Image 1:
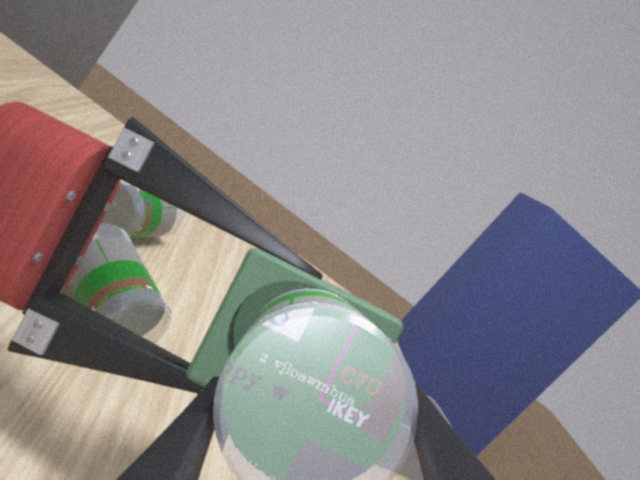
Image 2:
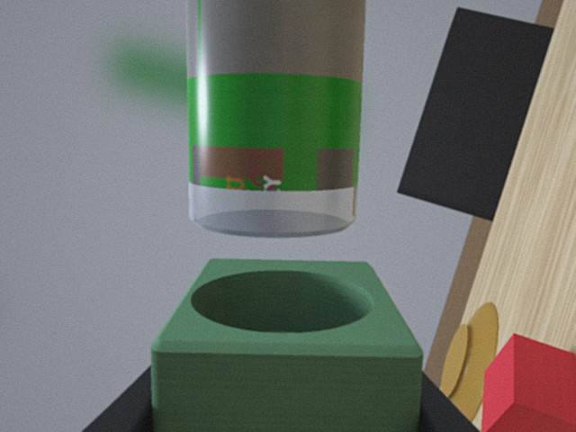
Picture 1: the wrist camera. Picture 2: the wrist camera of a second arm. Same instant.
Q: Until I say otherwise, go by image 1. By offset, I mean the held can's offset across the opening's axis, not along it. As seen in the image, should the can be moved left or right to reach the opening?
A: Left
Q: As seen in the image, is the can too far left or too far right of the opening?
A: Too far right
